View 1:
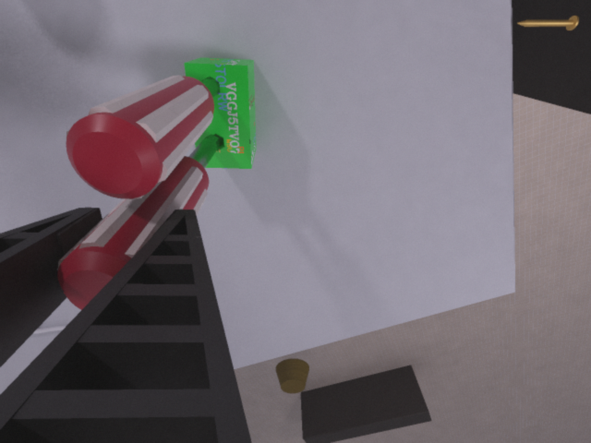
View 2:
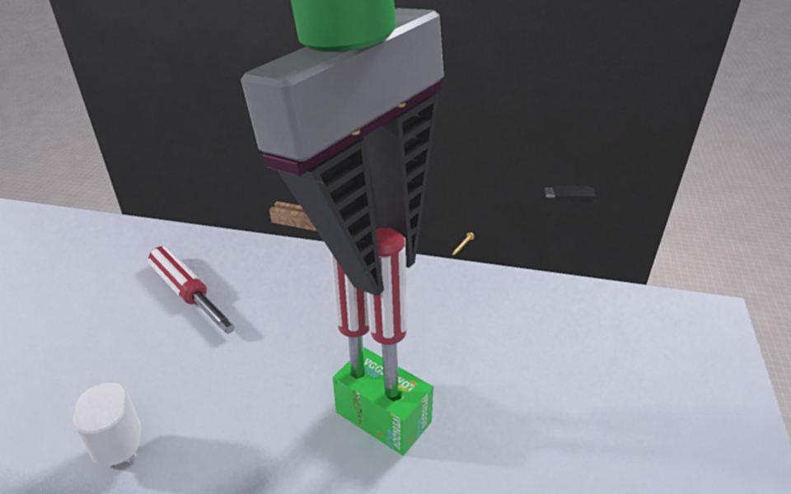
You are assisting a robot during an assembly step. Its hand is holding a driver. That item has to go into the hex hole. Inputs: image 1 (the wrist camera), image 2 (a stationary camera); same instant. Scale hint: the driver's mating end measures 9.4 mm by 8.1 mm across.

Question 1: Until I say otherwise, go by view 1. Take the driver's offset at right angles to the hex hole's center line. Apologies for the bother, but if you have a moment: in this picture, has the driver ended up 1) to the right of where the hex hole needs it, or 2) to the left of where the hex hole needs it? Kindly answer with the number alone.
2
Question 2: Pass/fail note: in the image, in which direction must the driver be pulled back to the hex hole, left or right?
Right
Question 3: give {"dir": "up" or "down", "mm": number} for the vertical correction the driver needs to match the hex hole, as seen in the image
{"dir": "down", "mm": 1.3}
